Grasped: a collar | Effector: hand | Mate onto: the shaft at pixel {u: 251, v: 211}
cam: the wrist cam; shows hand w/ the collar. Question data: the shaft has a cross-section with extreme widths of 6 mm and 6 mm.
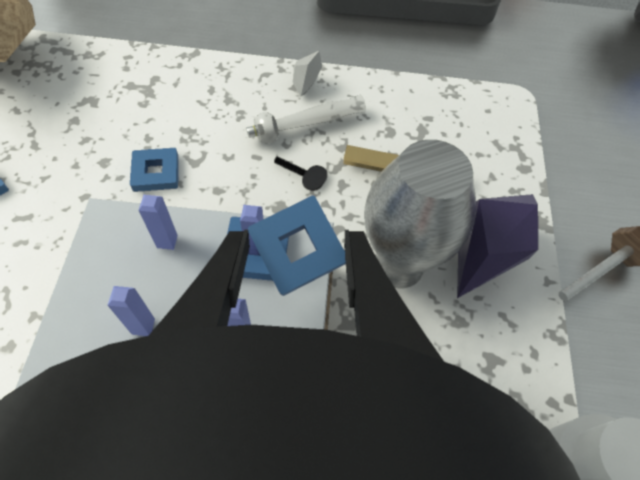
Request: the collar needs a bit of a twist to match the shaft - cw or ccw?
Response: cw
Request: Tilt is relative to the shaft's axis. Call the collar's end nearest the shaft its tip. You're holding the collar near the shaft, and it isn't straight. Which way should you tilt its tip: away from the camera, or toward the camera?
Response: toward
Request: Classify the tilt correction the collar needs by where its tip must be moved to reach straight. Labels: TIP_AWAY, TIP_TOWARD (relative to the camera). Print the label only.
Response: TIP_TOWARD
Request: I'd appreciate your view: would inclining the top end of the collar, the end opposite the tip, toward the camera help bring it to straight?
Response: No
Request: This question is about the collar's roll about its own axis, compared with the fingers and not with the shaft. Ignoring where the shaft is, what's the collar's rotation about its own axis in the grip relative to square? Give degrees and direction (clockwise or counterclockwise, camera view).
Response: 27° counterclockwise
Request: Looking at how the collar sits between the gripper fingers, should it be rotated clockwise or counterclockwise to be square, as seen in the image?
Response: Clockwise
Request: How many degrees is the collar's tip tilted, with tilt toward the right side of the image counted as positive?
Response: 4°
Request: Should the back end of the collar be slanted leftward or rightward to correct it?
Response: It should be slanted rightward.
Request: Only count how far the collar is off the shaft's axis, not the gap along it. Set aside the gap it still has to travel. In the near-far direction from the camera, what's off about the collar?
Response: It's too near the camera.
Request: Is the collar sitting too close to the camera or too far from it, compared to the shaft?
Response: Too close
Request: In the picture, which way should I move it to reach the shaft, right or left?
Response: left
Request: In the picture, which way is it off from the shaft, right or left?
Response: right
